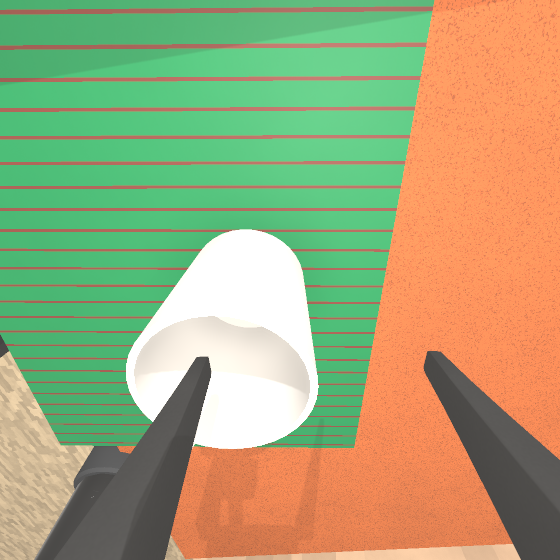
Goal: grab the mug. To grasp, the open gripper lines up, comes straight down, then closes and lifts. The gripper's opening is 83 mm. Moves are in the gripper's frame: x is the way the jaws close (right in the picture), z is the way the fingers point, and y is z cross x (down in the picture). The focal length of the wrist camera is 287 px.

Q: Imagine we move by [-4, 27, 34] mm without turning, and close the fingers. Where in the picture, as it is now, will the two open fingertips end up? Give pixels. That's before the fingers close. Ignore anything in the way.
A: [223, 357] and [378, 353]

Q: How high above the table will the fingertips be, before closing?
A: 78 mm

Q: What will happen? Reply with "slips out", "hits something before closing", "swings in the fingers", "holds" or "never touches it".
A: holds

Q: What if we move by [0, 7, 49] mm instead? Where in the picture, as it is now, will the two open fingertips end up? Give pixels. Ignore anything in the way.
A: [232, 311] and [383, 306]

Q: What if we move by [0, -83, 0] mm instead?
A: [162, 124] and [485, 109]

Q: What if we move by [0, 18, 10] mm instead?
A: [221, 380] and [407, 376]

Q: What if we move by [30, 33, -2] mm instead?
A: [289, 422] and [485, 419]

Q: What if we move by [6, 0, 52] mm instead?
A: [243, 297] and [394, 292]

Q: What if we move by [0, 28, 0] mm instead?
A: [219, 414] and [412, 410]

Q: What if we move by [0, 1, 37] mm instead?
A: [227, 314] and [392, 310]

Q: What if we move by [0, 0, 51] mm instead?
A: [231, 298] and [383, 293]
